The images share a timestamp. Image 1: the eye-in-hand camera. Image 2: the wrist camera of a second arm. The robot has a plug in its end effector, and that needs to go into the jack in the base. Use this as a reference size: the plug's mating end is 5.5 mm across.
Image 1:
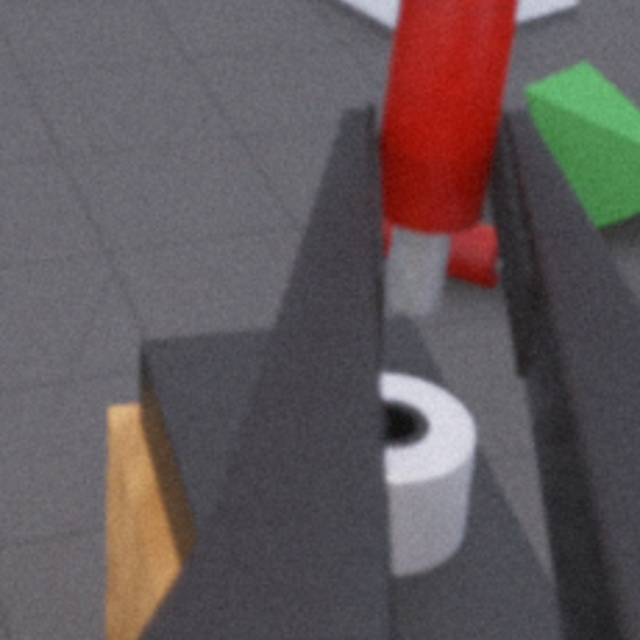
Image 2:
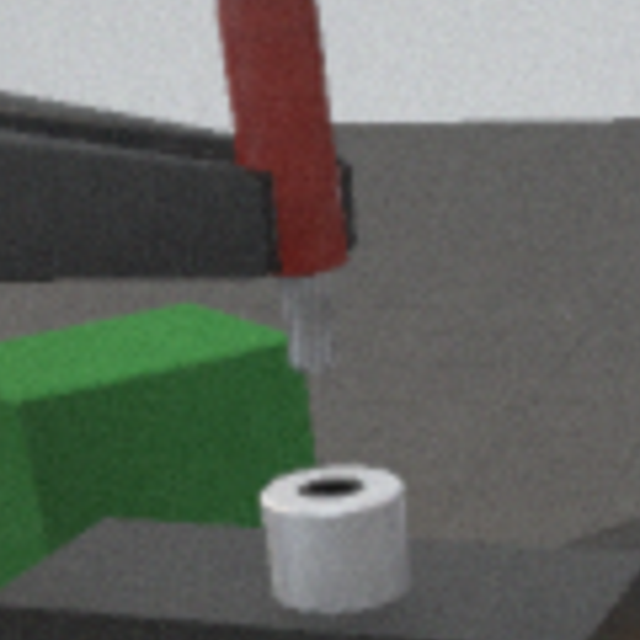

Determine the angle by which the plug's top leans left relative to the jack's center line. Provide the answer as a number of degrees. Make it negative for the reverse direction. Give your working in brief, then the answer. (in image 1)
Bottom at [411, 305]
30 mm back along its center line: [455, 21]
If it were straight, that would be at [439, 21]
The difference has a component of 15.9 px right
At about 11.3 px/mm, that's 15.9 / 11.3 = 1.4 mm
Its top leans asin(1.4 / 30) = 3° that way, so its bottom points left
=> -3

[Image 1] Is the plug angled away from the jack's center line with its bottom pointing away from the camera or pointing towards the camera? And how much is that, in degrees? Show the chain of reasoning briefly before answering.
Bottom at [411, 305]
30 mm back along its center line: [455, 21]
If it were straight, that would be at [439, 21]
The difference has a component of 2.6 px away from the camera
At about 4.68 px/mm, that's 2.6 / 4.68 = 0.6 mm
Its top leans asin(0.6 / 30) = 1° that way, so its bottom points towards the camera
=> Towards, 1°

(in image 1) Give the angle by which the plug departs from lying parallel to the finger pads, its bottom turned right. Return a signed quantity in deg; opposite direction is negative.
-6

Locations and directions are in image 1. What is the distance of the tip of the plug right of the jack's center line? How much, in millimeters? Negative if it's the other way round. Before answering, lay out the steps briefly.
Bottom at [411, 305], jack at [388, 423]
Gap along the axis ≈ 13.8 mm
Pushed straight in, it lands at [399, 421]
Its miss has a component of 10.6 px right
Scale that way ≈ 10.09 px/mm
Offset = 10.6 / 10.09 = 1.1 mm
=> 1.1
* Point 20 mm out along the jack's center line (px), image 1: [405, 252]
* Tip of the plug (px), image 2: [315, 368]
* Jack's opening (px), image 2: [331, 488]
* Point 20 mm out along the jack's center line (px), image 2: [311, 307]
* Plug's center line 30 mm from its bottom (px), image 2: [274, 63]
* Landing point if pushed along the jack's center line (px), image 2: [329, 491]
